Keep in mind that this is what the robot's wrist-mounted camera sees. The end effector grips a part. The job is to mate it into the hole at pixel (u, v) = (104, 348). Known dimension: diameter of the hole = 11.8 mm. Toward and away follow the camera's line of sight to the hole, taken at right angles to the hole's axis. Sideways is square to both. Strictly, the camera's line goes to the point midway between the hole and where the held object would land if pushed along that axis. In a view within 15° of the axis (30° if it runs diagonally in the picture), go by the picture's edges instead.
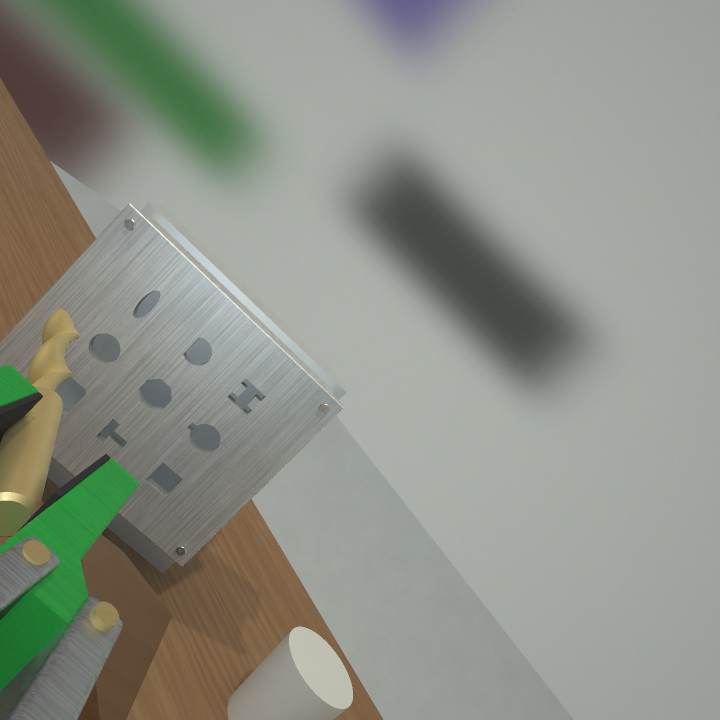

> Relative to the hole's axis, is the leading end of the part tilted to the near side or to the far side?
far side
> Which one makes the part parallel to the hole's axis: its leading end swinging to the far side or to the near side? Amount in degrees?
near side, 9°
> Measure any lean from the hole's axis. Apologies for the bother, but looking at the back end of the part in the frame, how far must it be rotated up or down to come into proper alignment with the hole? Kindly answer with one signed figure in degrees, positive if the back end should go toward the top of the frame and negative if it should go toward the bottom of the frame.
+20°
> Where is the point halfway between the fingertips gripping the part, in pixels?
x=47, y=453
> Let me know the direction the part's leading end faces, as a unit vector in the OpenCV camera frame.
[-0.30, -0.42, 0.86]
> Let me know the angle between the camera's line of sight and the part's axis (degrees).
23°
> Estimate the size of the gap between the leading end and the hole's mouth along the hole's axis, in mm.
23.0 mm
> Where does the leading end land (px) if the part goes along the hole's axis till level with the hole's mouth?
x=90, y=314
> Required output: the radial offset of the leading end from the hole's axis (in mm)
13.5 mm
